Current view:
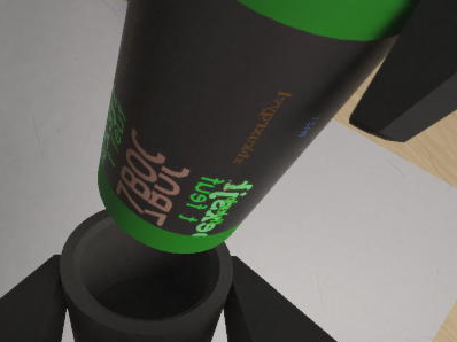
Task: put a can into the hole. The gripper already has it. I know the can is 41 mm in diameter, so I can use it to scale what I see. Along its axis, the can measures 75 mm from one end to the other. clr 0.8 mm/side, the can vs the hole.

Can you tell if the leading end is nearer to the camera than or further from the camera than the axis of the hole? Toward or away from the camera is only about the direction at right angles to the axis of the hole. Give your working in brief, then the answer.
Leading end at (171, 189), hole at (146, 259)
Gap along the axis ≈ 25.1 mm
Pushed straight in, it lands at (164, 251)
Its miss has a component of 9.6 px further from the camera
Scale that way ≈ 2.32 px/mm
Offset = 9.6 / 2.32 = 4.1 mm
Answer: further

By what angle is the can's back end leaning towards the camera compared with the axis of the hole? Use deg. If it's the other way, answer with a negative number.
14

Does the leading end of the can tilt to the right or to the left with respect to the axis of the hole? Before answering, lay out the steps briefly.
Leading end at (171, 189)
30 mm back along its center line: (212, 104)
If it were straight, that would be at (183, 79)
The difference has a component of 29.2 px to the right
At about 4.76 px/mm, that's 29.2 / 4.76 = 6.1 mm
Its back end leans asin(6.1 / 30) = 12° that way, so its leading end points to the left
Answer: left
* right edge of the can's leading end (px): (233, 203)
